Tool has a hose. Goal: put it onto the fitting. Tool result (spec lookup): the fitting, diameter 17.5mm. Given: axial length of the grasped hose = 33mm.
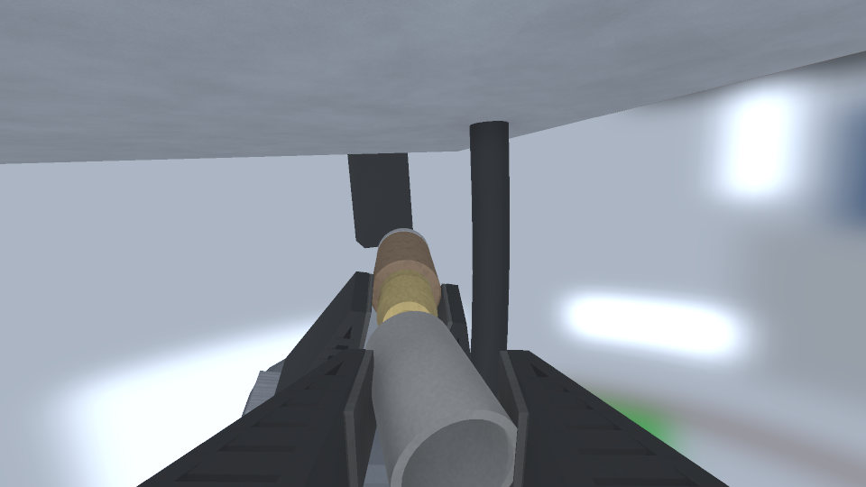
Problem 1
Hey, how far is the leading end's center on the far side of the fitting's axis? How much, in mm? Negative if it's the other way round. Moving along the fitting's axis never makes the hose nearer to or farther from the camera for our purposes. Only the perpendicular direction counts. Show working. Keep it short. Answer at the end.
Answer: Leading end at (409, 351), fitting at (407, 324)
Gap along the axis ≈ 13.5 mm
Pushed straight on, it lands at (407, 324)
Its miss has a component of 0.2 px to the near side
Scale that way ≈ 3.35 px/mm
Offset = 0.2 / 3.35 = 0.1 mm
Final answer: -0.1
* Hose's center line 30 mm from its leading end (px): (452, 452)
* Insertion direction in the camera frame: [-0.10, -0.26, 0.96]
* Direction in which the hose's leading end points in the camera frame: [-0.29, -0.26, 0.92]
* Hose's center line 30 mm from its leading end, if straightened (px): (415, 456)
